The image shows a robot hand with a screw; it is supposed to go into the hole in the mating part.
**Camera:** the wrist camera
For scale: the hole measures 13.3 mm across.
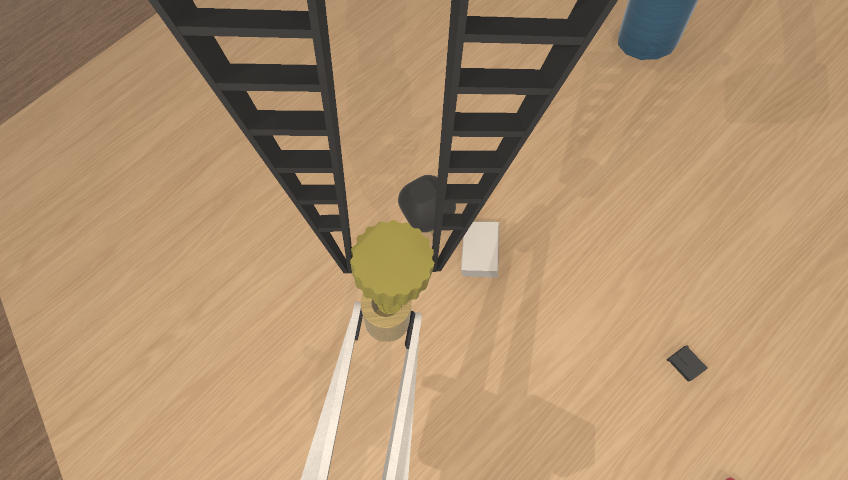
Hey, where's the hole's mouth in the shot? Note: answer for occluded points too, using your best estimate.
(386, 302)
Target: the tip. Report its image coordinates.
(389, 301)
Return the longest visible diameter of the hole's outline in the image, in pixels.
30 px
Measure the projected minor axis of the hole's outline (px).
28 px
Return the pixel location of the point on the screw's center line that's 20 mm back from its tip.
(390, 286)
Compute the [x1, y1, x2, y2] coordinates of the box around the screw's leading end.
[376, 289, 402, 314]
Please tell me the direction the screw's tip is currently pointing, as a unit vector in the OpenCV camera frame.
[-0.10, 0.46, 0.88]
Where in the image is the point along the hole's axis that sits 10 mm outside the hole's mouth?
(385, 295)
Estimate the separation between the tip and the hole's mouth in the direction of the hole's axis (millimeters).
1.7 mm
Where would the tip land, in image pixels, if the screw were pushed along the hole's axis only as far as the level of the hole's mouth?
(389, 303)
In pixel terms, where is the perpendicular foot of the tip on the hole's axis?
(386, 301)
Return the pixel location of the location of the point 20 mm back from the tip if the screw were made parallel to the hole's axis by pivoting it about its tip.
(389, 286)
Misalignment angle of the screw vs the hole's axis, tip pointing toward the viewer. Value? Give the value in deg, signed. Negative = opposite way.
0
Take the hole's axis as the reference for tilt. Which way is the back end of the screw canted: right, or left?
It's canted right.
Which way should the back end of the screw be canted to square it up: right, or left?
It should be canted left.
